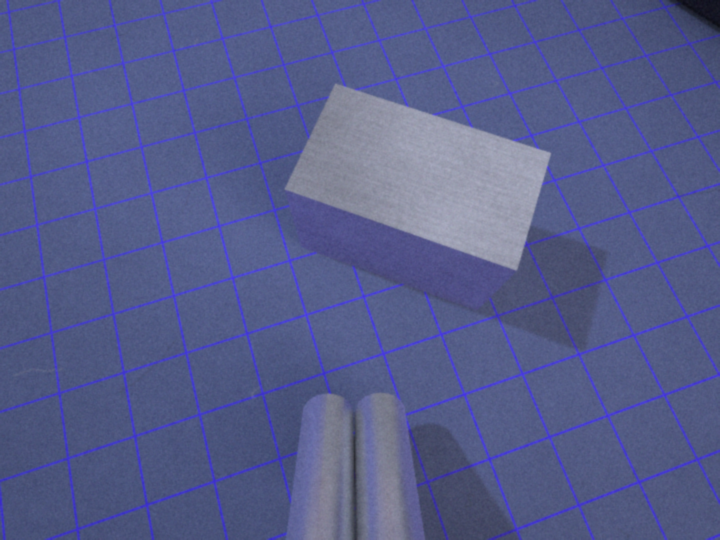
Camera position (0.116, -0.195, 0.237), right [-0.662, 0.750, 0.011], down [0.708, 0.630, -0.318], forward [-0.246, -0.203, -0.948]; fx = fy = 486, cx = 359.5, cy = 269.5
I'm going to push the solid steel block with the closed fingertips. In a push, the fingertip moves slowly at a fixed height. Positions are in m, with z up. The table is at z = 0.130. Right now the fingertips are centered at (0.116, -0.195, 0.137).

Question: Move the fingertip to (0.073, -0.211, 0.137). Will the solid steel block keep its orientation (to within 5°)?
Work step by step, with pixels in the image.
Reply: The push goes from (354, 438) to (428, 233).
In the image, it goes mostly up.
The center of mass is at (411, 205). Projected to the push's height, it's at (407, 219).
The push's line passes right of the center of mass.
Pushing up, right of the center of mass, turns it counterclockwise.
Answer: No

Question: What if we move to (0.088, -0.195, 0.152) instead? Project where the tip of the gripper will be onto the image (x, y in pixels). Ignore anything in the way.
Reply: (458, 315)

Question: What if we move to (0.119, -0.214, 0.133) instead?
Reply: (275, 381)

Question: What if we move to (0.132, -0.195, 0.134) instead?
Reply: (302, 500)
